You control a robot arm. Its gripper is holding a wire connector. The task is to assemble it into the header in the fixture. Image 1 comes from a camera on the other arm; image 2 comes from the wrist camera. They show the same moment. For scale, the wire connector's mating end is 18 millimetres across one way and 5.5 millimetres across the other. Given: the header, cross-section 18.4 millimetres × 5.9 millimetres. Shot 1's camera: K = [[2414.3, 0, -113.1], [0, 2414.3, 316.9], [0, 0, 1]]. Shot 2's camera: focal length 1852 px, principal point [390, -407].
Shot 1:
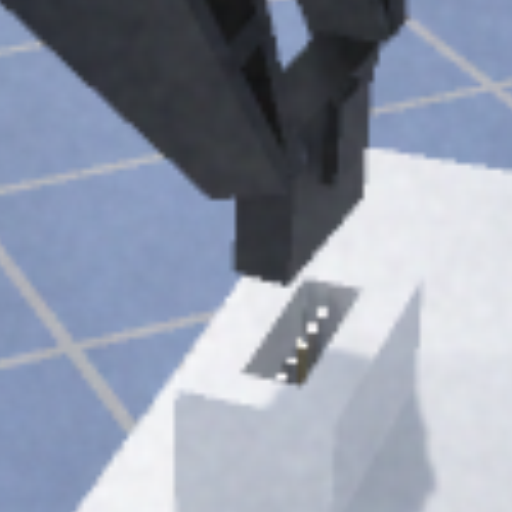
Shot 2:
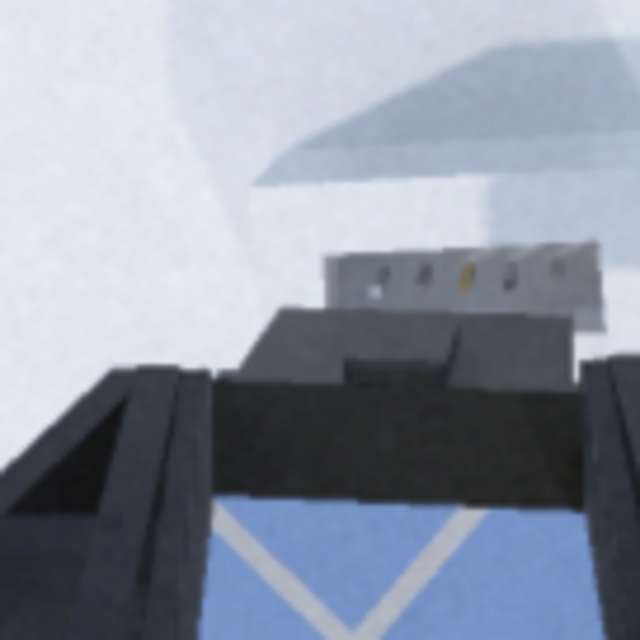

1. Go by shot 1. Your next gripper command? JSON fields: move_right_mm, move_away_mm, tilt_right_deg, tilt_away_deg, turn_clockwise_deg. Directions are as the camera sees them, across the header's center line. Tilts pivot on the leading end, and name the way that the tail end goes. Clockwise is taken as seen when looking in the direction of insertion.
{"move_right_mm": 0.7, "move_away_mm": -1.9, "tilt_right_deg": -1, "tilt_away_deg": 1, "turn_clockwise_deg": -4}
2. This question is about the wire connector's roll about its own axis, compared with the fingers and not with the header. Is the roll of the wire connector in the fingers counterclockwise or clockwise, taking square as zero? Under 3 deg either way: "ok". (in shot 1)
ok
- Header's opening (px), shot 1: [303, 330]
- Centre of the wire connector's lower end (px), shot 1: [299, 236]
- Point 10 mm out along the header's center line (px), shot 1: [306, 238]
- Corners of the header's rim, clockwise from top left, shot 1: [304, 278], [363, 289], [302, 386], [240, 373]
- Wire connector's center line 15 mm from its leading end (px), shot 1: [308, 93]
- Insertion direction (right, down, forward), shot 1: [0.06, 0.85, 0.52]
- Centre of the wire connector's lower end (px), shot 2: [425, 356]
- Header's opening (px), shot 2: [462, 293]
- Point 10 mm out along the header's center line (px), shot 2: [449, 338]
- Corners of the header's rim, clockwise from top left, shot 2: [321, 254], [598, 241], [606, 333], [328, 345]
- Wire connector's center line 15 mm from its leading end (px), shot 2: [397, 436]
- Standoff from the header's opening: 9.1 mm
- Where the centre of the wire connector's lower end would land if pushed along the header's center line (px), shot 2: [439, 313]
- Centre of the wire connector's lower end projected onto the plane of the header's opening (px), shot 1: [296, 319]
